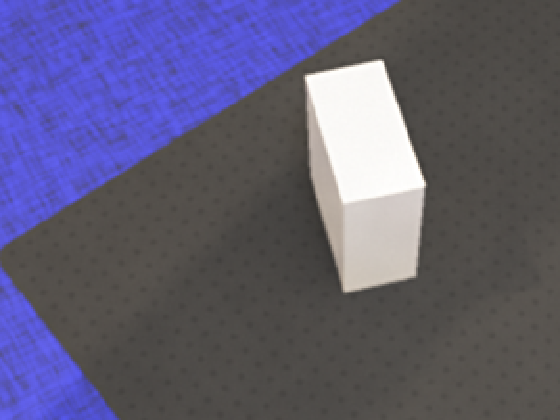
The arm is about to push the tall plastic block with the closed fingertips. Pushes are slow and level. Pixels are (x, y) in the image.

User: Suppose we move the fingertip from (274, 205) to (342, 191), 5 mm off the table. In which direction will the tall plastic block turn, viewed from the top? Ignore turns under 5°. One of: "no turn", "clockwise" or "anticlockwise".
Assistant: clockwise
